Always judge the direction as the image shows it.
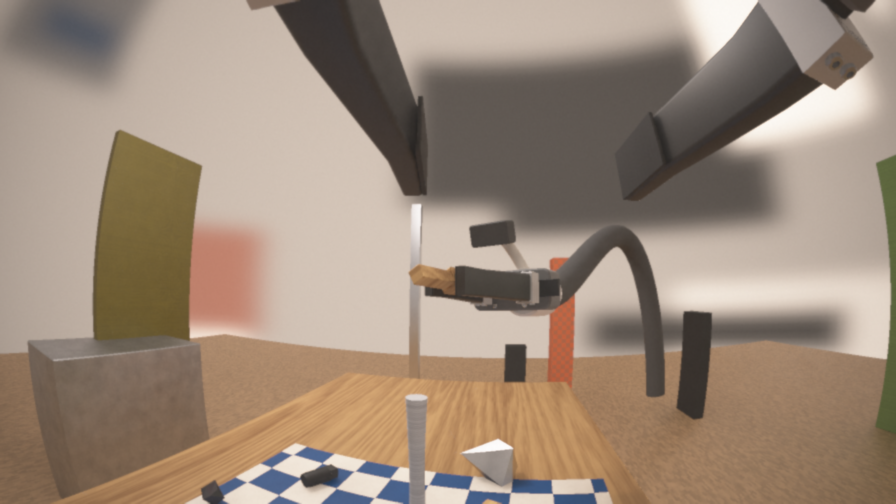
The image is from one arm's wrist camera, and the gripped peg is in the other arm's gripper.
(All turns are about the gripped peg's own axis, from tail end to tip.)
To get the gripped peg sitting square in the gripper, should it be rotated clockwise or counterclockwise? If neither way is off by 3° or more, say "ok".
clockwise

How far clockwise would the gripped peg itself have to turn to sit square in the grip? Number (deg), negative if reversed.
30
